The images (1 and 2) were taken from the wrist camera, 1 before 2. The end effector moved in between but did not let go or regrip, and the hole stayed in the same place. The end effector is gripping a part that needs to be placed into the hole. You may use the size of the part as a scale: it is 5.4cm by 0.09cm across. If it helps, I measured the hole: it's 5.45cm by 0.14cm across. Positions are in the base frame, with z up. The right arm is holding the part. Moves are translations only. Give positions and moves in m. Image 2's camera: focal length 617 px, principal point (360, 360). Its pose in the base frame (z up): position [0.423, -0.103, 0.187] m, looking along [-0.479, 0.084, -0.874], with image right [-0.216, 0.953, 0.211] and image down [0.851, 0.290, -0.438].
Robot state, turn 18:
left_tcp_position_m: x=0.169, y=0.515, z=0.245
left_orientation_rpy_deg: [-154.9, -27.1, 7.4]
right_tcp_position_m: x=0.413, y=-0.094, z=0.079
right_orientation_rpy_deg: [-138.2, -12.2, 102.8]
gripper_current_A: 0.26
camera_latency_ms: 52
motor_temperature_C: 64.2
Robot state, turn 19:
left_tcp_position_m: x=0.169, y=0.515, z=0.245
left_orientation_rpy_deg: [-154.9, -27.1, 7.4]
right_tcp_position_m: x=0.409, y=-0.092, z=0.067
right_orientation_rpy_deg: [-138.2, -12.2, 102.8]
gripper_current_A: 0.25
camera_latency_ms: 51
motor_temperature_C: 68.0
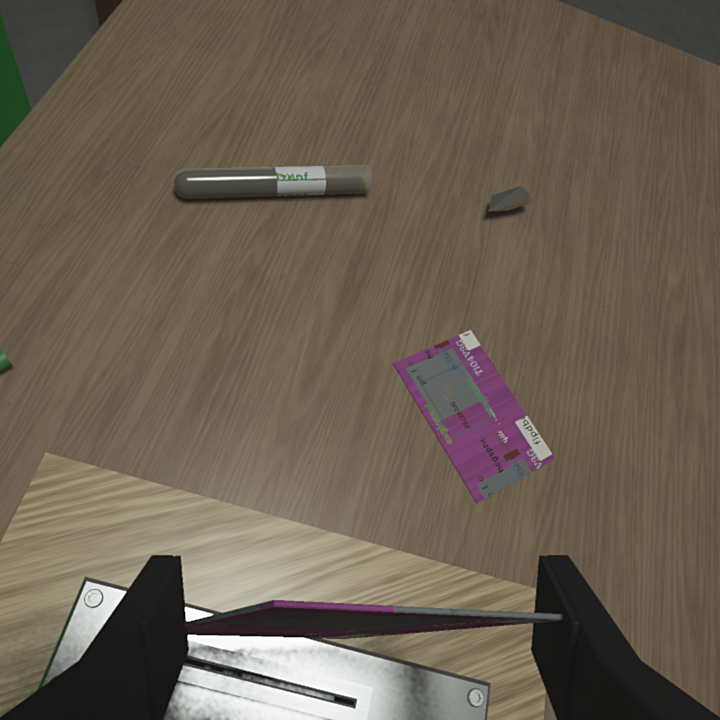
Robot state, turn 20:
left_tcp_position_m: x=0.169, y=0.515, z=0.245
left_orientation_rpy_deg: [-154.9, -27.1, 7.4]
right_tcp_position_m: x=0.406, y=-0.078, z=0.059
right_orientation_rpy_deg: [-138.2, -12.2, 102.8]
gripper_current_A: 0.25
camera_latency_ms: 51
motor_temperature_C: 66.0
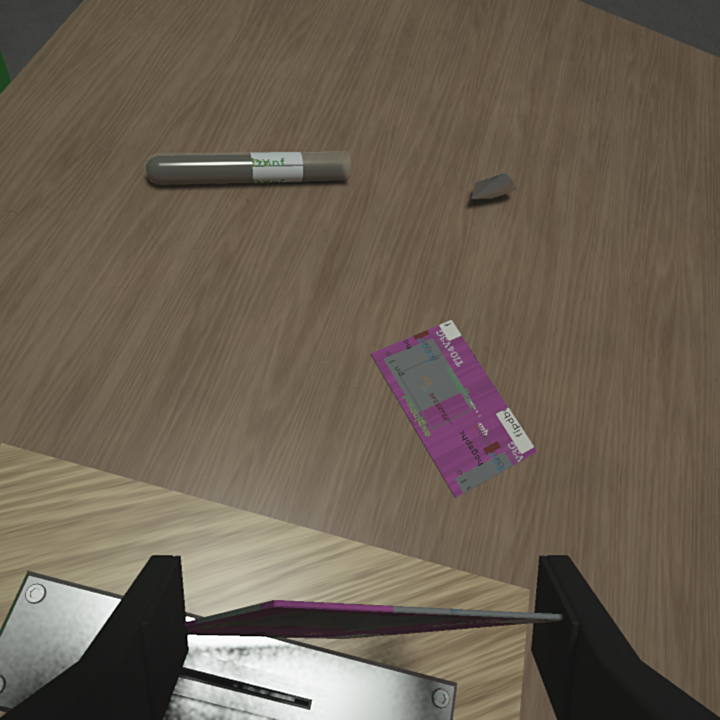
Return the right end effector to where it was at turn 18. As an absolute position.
x=0.413, y=-0.094, z=0.079
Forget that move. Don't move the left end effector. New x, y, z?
x=0.169, y=0.515, z=0.245
